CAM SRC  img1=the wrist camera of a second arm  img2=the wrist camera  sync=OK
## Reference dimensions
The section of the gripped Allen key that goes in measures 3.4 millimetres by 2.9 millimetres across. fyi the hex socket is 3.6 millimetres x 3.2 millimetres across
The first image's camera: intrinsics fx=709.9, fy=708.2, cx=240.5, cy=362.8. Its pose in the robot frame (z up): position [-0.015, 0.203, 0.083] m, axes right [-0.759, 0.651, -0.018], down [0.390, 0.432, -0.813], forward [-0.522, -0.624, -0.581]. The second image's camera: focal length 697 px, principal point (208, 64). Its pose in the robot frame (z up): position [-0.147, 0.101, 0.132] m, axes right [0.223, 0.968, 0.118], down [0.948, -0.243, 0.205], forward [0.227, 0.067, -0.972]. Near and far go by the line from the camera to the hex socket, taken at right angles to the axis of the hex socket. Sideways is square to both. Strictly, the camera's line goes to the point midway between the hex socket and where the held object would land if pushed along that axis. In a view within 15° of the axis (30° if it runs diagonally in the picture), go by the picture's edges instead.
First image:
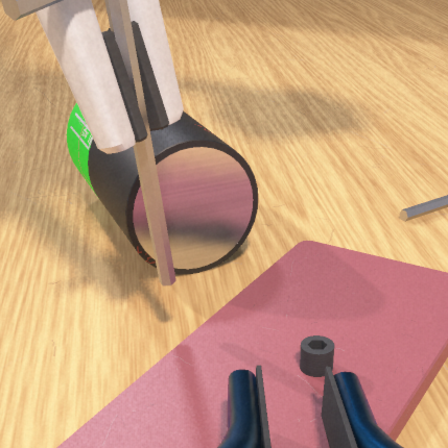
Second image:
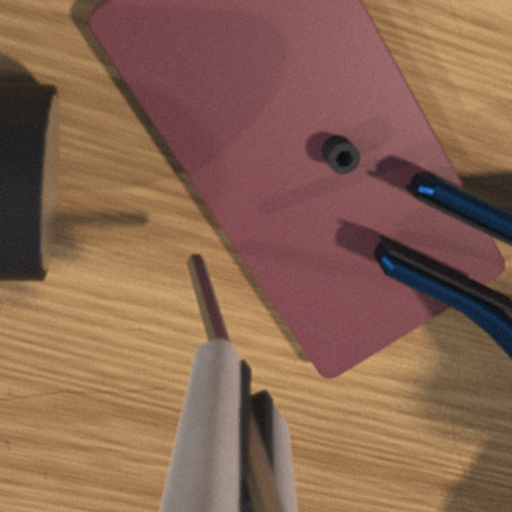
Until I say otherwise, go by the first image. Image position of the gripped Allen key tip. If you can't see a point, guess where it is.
(167, 282)
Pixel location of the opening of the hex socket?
(317, 344)
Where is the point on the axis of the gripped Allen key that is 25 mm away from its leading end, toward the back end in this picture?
(146, 166)
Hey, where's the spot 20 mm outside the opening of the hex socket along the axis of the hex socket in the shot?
(322, 245)
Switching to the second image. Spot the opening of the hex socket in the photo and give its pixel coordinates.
(344, 158)
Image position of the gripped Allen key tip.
(195, 260)
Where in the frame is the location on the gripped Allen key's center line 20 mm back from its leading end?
(216, 333)
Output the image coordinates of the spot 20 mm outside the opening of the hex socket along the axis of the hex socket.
(382, 200)
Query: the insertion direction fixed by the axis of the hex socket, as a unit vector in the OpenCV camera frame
[-0.12, -0.20, 0.97]
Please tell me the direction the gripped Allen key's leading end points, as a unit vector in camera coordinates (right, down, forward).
[-0.19, -0.31, 0.93]
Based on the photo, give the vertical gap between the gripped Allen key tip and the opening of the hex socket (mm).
3.8
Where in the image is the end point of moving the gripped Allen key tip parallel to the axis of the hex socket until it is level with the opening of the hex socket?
(193, 250)
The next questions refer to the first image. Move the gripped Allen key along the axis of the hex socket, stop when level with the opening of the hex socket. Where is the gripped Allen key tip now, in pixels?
(169, 298)
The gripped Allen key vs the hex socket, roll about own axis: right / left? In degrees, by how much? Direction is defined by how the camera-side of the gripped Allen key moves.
2.1° left
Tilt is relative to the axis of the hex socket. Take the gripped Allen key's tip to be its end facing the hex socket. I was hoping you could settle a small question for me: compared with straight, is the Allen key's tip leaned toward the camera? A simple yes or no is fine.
No
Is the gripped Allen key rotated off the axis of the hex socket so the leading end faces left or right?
right
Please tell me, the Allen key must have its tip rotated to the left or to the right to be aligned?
To the left.
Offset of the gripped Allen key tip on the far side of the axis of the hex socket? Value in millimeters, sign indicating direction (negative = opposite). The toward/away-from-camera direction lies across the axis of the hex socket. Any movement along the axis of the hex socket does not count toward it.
17.9
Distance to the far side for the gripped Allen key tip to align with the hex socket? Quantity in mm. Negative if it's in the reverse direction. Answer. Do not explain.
-17.9
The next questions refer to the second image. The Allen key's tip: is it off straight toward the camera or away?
Toward, by 7.4°.
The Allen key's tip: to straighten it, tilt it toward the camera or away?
Away, by 7.4°.
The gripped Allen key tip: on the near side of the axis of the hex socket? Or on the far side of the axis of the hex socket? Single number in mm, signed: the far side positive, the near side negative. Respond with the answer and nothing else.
2.7
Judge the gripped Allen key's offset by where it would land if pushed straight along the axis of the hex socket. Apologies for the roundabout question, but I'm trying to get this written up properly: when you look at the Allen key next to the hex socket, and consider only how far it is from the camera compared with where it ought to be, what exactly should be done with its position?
Move it closer to the camera
